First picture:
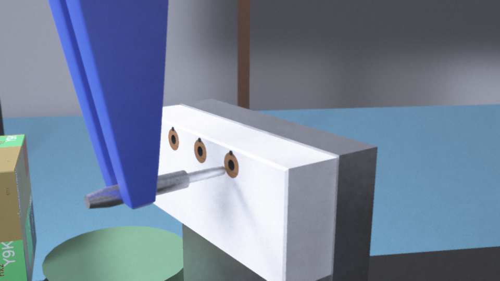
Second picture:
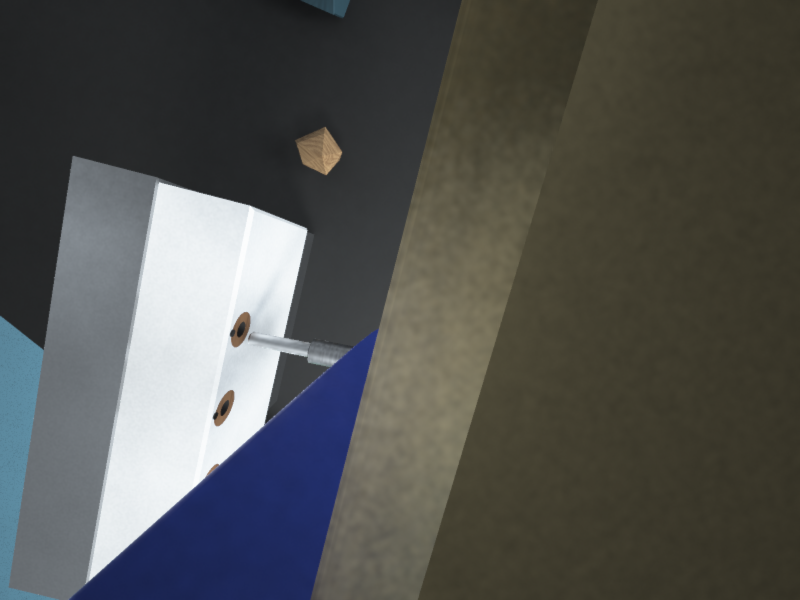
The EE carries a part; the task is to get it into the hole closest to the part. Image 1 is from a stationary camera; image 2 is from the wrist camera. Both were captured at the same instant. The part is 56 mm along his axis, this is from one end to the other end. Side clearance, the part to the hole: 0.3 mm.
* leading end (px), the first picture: (223, 169)
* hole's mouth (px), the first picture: (231, 165)
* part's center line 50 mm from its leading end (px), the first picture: (103, 198)
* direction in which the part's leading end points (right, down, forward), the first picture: [0.78, -0.16, 0.61]
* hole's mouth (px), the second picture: (241, 329)
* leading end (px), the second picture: (250, 338)
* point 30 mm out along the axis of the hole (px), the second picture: (345, 355)
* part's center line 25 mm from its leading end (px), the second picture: (335, 355)
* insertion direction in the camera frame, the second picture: [-0.97, -0.25, -0.01]
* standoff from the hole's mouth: 2 mm
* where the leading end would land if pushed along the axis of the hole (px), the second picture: (243, 336)
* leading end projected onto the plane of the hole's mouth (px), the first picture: (227, 168)
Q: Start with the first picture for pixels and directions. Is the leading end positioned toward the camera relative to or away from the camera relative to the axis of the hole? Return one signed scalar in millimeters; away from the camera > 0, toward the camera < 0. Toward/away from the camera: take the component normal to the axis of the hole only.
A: 3
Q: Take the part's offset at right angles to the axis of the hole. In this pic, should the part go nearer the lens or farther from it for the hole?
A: Nearer
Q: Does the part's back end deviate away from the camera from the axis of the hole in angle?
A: no
